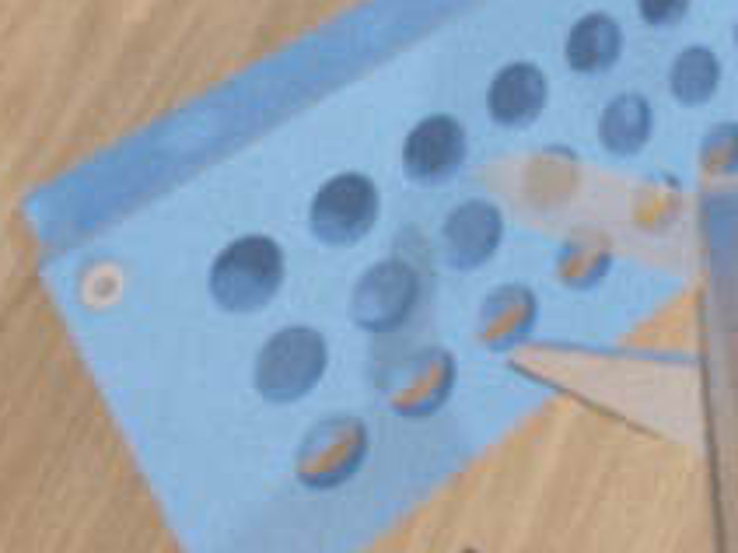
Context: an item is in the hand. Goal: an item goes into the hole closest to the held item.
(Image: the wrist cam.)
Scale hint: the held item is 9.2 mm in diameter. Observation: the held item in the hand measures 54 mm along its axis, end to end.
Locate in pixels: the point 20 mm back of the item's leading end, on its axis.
(598, 207)

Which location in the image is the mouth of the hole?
(434, 150)

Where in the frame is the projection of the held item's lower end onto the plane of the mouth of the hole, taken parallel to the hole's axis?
(443, 142)

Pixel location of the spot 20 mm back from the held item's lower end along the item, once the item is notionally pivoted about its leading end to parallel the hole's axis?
(551, 221)

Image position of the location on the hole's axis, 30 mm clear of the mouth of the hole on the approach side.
(527, 220)

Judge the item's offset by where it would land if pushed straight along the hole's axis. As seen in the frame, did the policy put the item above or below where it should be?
Above

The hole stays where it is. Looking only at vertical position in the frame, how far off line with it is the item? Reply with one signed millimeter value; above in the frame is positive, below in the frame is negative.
+1 mm

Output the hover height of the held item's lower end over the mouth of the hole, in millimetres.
14 mm

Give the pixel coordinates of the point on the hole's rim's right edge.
(467, 144)

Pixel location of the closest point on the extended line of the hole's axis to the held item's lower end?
(473, 179)
